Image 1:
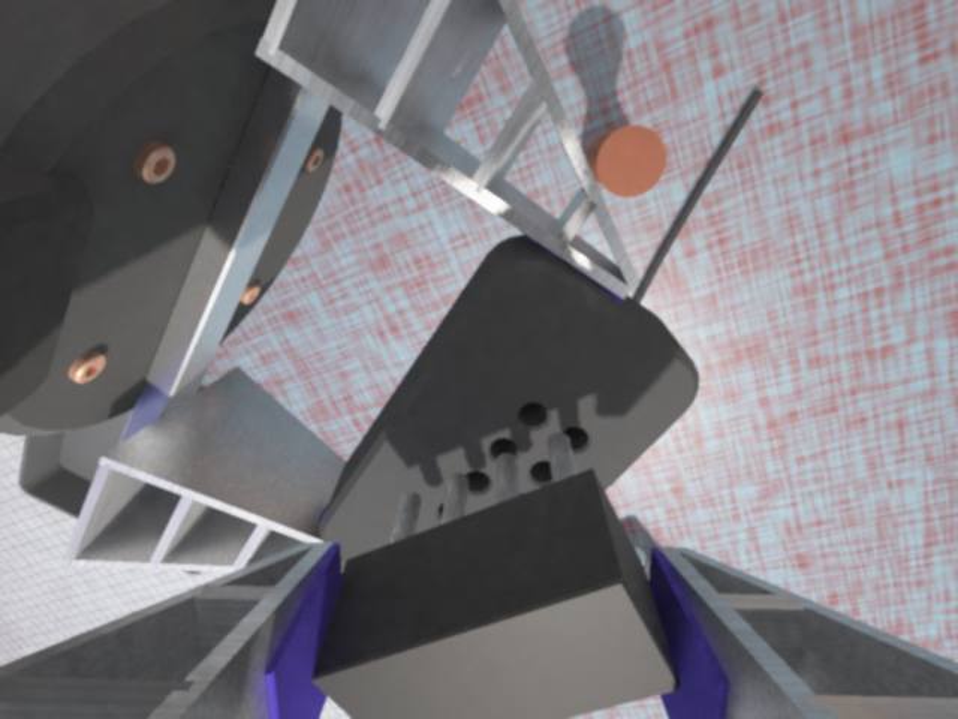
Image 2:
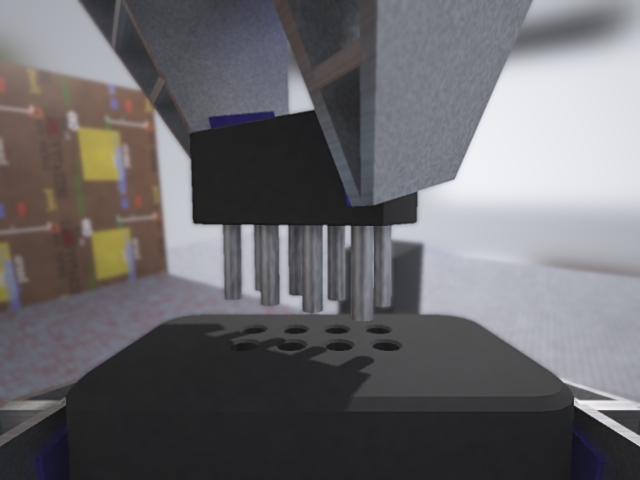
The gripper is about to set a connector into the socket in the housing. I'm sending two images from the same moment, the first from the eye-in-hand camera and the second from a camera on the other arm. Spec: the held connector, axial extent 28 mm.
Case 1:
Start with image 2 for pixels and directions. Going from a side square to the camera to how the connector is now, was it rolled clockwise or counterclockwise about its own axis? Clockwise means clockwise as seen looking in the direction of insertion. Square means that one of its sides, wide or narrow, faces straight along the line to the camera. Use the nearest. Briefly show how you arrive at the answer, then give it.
Across its leading end, its midline runs from (244, 293) to (380, 311)
Square to the camera, that would run from (224, 302) to (382, 300)
So it's rolled about 32° clockwise
=> clockwise
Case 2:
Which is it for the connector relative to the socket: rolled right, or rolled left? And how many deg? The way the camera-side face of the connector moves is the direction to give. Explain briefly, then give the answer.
Across its leading end, its midline runs from (244, 293) to (380, 311)
Matched to the socket, that would run from (225, 301) to (383, 301)
So it's rolled about 29° left
=> 29 degrees left
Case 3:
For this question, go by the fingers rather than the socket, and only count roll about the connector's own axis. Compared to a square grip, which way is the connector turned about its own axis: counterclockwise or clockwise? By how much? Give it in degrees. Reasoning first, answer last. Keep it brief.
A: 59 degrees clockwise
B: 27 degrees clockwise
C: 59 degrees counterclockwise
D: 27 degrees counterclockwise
Across its leading end, its midline runs from (244, 293) to (380, 311)
Square in the fingers, that would run from (269, 288) to (355, 321)
So it's rolled about 27° counterclockwise
=> D
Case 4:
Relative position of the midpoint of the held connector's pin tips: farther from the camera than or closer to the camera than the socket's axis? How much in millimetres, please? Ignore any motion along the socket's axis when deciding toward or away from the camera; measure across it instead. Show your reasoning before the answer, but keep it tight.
Image 2: leading end at (304, 301), socket at (315, 336)
Image 1: leading end at (494, 491), socket at (509, 478)
Let g be the gap along the axis, d the offset away from image 2's camera, and s the offset to the right in image 2
s ≈ -1.9 mm
In image 2 it looks 5.6 mm out along the axis: 0.94 g + 0.34 d + 0.01 s = 5.6
In image 1 it looks -2.4 mm across the axis (right is positive): 0.82 d - 0.57 s = -2.4
Solving: g = 7.5 mm, d = -4.2 mm
=> 4.2 mm closer
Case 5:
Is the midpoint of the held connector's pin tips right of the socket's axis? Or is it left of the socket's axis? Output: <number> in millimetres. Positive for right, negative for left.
-1.9
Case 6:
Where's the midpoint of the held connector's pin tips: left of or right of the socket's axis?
left
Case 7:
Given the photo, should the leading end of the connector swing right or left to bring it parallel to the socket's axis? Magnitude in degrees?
0 degrees
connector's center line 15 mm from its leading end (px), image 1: (493, 575)
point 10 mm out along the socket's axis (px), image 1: (511, 523)
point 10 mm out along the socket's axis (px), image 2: (315, 281)
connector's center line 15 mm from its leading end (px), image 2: (303, 211)
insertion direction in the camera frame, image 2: [0.00, 1.00, 0.06]
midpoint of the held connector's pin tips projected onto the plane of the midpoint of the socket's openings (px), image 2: (304, 345)
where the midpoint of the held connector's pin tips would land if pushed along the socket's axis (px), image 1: (494, 459)
